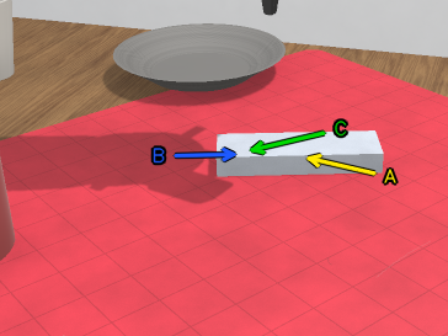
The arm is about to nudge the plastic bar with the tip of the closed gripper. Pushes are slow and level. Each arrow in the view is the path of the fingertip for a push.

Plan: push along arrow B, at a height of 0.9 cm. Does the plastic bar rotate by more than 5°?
No.
